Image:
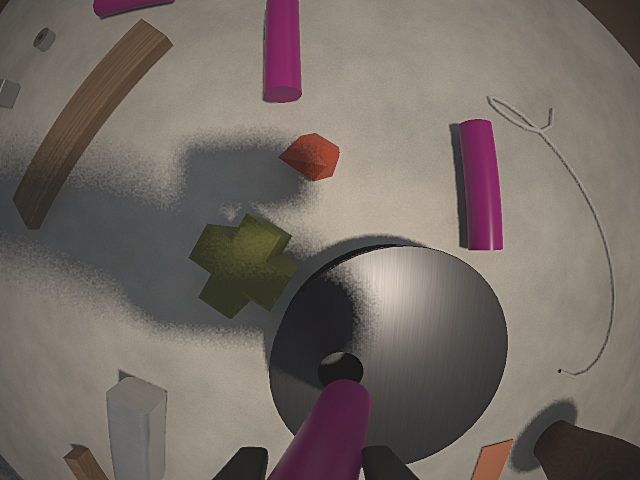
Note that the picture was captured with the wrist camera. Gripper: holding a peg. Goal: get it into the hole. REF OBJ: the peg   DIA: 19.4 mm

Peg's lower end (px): (345, 402)
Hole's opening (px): (340, 372)
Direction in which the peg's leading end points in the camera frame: [0.22, 0.11, 0.97]
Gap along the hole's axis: 22 mm
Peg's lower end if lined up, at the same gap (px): (344, 397)
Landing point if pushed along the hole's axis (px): (340, 377)
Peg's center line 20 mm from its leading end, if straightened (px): (350, 433)
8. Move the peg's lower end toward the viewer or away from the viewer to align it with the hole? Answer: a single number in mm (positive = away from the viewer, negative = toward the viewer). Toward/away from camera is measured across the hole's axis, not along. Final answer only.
-2
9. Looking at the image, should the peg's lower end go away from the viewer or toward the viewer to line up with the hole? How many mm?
2 mm toward
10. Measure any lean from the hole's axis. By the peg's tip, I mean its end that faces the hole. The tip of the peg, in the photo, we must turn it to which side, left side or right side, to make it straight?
left
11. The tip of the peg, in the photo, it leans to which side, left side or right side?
right
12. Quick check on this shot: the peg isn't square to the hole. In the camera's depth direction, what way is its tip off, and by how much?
Away from the camera, 9°
